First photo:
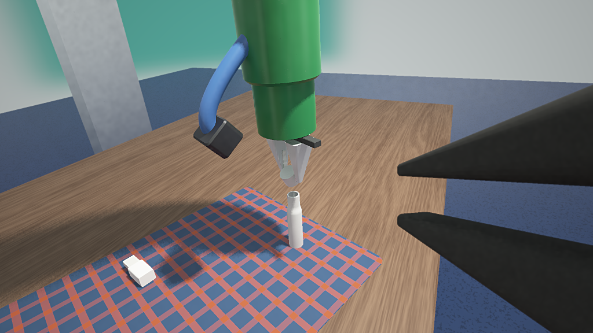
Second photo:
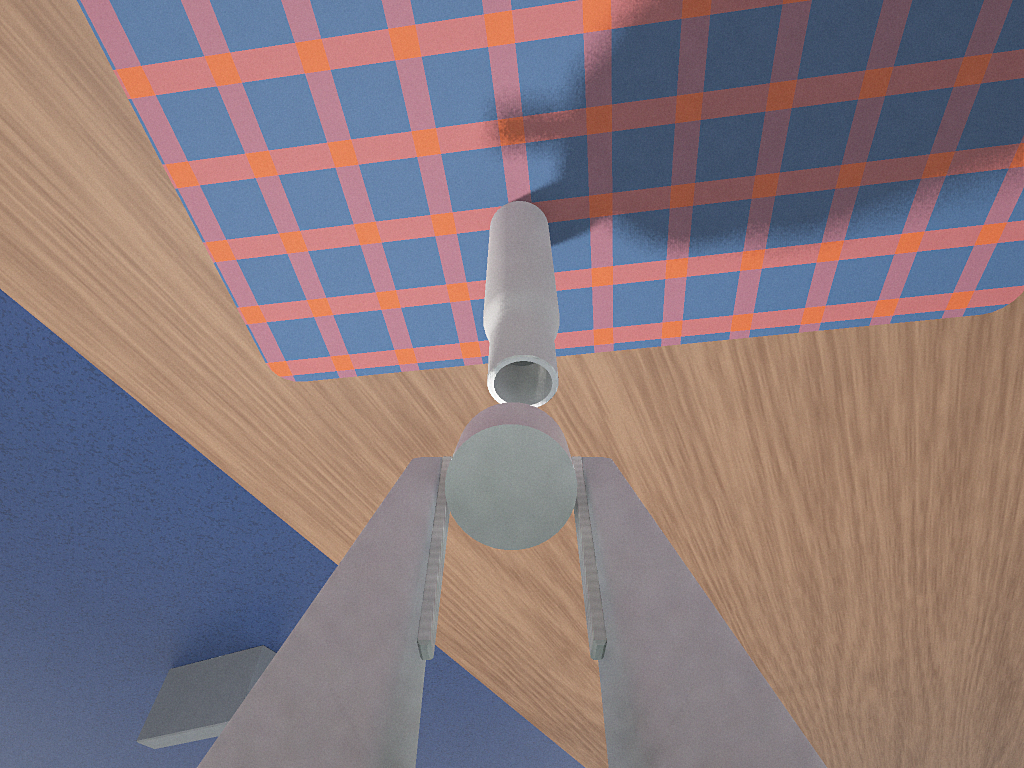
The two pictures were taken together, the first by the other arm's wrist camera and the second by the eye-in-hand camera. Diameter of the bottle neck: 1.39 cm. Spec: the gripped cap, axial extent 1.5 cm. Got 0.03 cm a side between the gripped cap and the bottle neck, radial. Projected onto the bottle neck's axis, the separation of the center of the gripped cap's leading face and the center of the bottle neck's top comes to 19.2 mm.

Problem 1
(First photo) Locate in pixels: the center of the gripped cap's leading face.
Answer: [293, 180]
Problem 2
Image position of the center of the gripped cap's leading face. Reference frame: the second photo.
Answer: [512, 456]
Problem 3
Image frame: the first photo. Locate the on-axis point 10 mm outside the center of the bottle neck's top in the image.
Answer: [292, 186]
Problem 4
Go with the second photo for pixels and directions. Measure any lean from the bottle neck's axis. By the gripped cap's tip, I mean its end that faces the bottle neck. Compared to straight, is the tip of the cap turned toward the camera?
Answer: No
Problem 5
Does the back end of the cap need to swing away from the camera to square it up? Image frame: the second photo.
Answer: Yes
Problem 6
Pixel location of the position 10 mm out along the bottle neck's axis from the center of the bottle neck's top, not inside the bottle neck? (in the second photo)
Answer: [523, 419]
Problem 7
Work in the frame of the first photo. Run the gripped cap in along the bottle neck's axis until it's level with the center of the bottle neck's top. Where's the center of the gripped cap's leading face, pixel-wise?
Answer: [294, 195]
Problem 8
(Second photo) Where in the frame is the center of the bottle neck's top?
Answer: [523, 384]
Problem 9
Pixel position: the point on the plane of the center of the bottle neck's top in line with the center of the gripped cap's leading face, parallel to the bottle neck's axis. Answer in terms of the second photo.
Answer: [512, 382]
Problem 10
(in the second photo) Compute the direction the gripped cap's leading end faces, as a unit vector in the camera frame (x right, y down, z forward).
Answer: [0.02, -0.18, 0.98]
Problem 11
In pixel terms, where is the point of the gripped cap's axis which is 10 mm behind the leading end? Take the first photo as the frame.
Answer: [289, 174]
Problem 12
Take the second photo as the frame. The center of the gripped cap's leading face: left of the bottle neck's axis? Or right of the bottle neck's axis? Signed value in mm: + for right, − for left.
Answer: -2.0
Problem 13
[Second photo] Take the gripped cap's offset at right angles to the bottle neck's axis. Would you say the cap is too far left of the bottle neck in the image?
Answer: Yes
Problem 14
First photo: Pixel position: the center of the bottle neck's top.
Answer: [293, 194]
